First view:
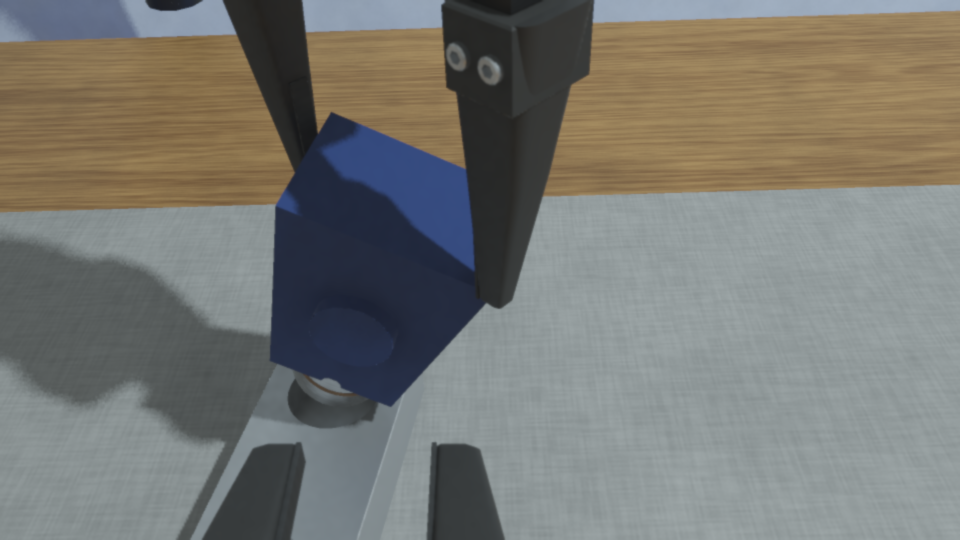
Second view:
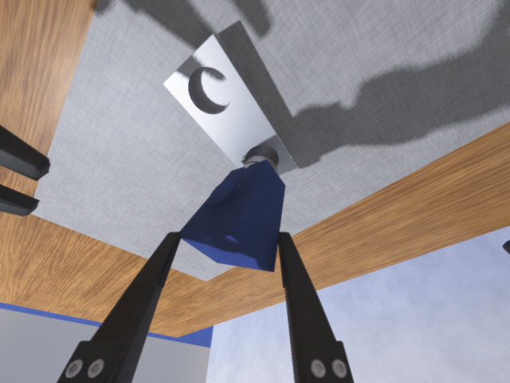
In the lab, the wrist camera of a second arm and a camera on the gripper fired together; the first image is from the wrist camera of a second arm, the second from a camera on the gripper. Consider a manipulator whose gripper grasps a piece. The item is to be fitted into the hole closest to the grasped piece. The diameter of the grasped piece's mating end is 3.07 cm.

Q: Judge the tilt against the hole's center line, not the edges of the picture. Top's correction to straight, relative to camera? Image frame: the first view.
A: 13° away from the camera.
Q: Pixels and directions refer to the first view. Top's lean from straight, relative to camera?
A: 13° toward the camera.
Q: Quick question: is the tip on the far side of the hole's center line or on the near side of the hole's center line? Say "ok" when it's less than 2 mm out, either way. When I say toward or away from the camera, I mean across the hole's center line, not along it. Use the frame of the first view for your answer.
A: ok
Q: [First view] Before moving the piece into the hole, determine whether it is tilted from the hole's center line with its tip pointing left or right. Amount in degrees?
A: left, 20 deg
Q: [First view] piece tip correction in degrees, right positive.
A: 20
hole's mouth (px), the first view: (334, 391)
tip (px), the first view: (336, 369)
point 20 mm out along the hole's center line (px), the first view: (324, 351)
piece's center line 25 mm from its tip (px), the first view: (355, 325)
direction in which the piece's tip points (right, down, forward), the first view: [-0.35, 0.63, 0.69]
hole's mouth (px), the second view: (261, 160)
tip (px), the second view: (262, 168)
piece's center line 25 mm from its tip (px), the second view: (252, 188)
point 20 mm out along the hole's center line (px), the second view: (262, 172)
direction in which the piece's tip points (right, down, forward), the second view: [0.34, -0.75, 0.57]
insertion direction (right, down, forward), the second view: [0.00, -0.65, 0.76]
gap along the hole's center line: 9 mm
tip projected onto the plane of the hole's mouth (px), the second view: (261, 163)
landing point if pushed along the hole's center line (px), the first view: (340, 386)
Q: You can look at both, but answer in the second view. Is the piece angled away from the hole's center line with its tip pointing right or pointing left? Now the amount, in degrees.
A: right, 21 deg
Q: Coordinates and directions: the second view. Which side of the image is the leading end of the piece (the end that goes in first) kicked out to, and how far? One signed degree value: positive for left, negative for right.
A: -21°
